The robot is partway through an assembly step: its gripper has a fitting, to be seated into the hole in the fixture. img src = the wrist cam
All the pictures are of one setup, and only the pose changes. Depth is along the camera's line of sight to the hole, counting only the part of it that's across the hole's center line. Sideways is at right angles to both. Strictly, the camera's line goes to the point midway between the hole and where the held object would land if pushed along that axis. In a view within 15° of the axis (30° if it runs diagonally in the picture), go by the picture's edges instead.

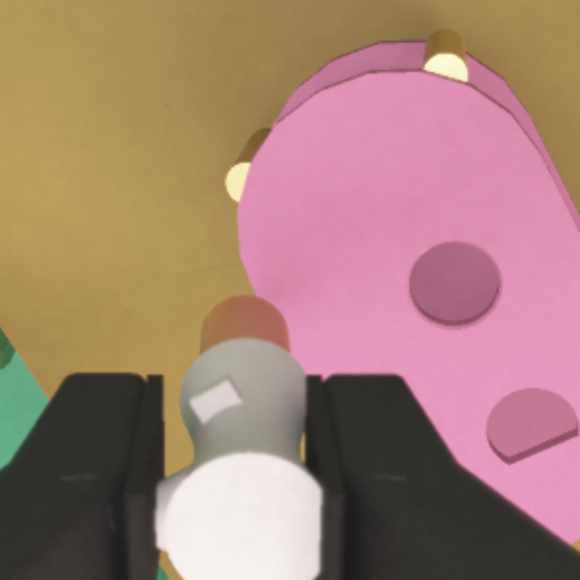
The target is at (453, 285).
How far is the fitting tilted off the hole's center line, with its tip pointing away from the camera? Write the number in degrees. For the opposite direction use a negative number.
5
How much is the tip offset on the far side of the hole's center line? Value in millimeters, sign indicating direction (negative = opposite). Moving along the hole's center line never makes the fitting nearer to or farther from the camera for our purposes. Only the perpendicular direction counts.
6.0
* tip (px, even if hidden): (244, 336)

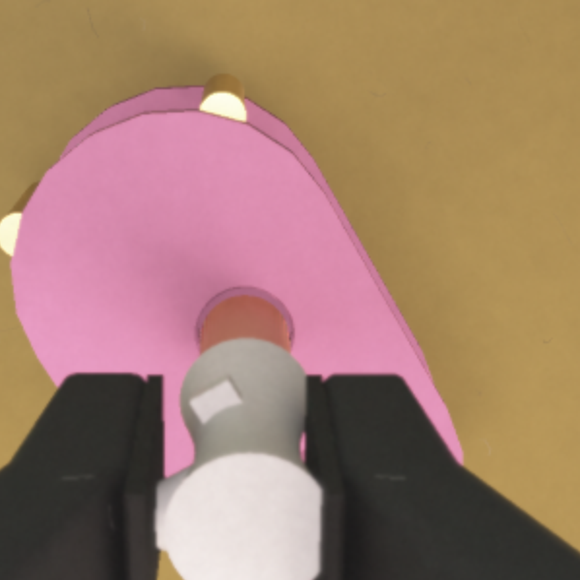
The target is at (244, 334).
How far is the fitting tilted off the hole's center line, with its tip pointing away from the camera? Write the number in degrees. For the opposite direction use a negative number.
0
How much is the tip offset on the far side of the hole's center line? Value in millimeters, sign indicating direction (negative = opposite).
0.0
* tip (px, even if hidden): (244, 336)

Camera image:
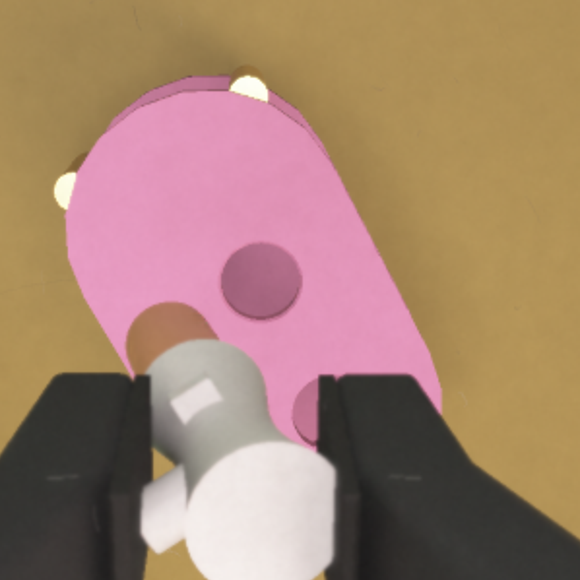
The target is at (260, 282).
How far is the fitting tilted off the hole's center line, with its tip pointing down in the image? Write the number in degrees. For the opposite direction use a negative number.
0
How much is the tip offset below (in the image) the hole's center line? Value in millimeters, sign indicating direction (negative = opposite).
-0.2
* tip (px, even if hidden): (168, 342)

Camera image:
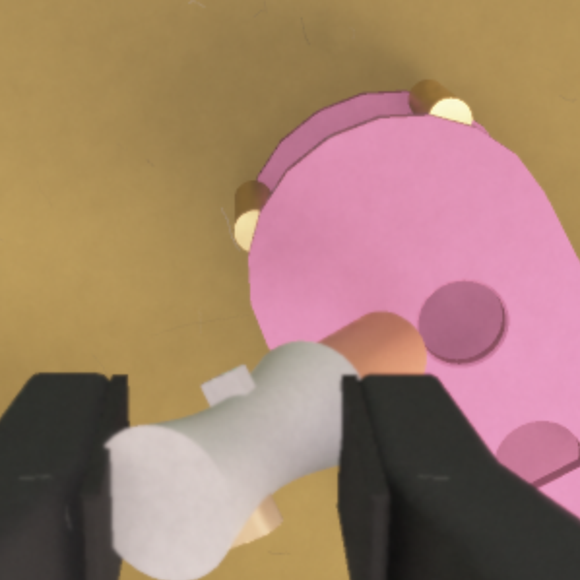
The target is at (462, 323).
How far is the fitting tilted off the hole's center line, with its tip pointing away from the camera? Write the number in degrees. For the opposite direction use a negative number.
15
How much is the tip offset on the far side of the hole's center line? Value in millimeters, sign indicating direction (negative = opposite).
-5.1
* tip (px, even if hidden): (386, 353)

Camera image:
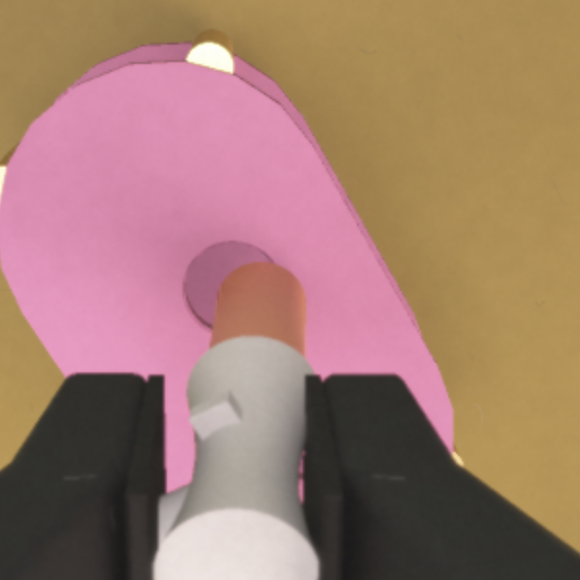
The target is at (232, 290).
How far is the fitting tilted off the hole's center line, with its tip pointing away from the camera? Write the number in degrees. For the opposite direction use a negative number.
-10
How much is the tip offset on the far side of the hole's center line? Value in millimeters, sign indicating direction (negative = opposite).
0.8
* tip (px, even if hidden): (261, 300)

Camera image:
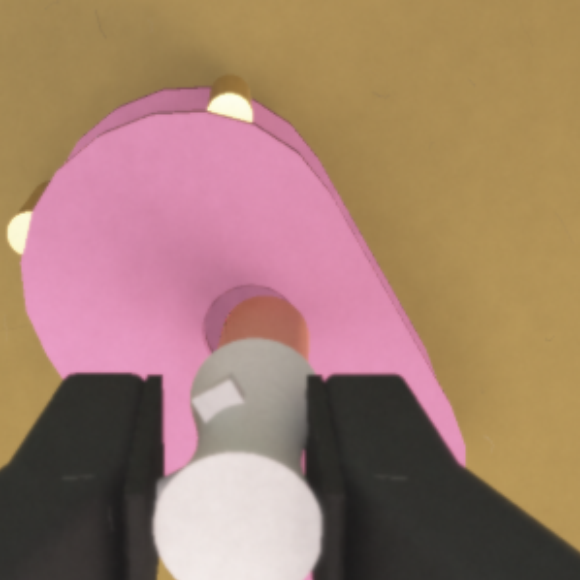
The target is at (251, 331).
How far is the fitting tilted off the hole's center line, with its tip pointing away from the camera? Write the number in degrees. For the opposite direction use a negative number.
0
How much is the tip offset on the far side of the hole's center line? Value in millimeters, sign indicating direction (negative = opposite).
-0.2
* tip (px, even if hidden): (265, 336)

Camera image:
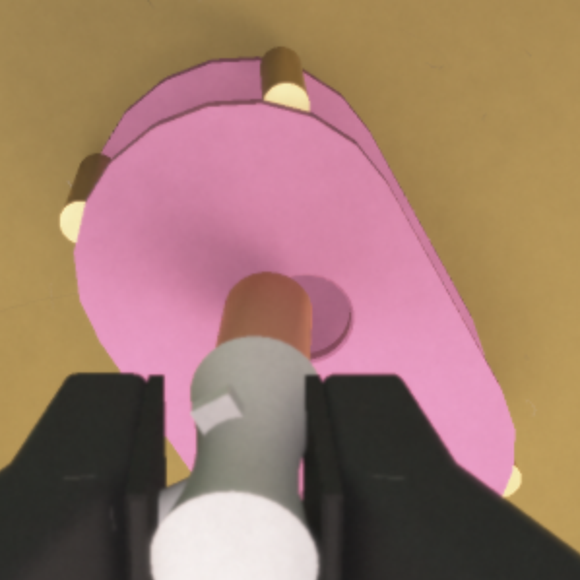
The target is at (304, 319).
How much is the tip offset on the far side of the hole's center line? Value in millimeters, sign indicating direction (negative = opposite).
-2.7
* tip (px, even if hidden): (268, 311)
